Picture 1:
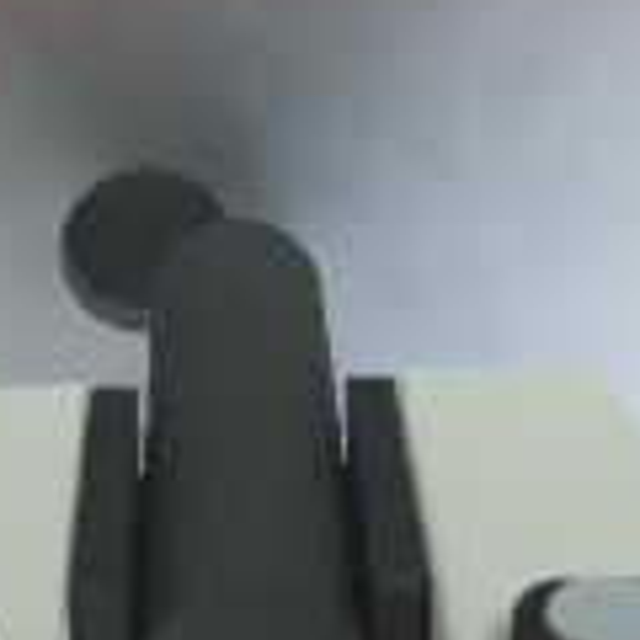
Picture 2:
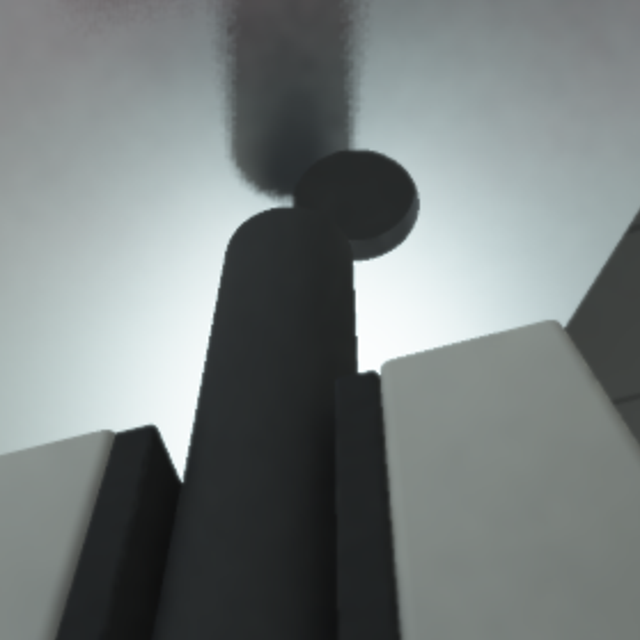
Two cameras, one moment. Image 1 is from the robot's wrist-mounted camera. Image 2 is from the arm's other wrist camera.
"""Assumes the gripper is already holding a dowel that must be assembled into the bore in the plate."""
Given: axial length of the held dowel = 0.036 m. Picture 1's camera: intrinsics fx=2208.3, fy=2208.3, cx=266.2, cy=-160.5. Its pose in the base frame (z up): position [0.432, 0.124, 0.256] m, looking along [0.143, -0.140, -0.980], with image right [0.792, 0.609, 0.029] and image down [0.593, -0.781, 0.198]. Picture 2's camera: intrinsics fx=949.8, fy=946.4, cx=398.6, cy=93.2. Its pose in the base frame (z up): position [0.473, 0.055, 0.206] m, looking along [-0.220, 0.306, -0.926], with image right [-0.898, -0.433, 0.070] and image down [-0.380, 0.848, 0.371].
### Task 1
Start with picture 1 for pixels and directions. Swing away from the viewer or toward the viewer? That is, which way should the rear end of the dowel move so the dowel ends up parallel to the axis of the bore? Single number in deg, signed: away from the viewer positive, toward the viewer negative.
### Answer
0
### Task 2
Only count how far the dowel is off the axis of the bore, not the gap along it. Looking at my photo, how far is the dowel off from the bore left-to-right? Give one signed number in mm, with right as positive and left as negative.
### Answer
+4.8 mm
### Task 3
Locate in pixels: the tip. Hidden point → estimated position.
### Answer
(237, 299)
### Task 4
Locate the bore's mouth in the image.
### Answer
(147, 251)
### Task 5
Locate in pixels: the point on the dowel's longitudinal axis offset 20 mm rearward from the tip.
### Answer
(245, 488)
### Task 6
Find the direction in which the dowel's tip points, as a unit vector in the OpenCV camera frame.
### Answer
[-0.03, -0.20, 0.98]
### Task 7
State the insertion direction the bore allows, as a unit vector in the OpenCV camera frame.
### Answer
[-0.03, -0.20, 0.98]
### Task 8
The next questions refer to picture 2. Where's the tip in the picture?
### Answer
(289, 262)
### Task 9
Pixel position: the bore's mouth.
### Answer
(355, 206)
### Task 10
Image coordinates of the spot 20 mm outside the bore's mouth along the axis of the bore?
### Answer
(366, 381)
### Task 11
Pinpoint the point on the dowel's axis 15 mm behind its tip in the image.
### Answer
(279, 411)
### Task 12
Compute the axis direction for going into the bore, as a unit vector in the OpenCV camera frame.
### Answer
[-0.07, -0.37, 0.93]
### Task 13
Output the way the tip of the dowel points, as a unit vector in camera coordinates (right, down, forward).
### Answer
[-0.07, -0.37, 0.93]
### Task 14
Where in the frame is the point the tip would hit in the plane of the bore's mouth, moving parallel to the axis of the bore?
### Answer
(292, 218)
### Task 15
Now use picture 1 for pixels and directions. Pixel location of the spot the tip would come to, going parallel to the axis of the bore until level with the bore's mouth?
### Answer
(235, 253)
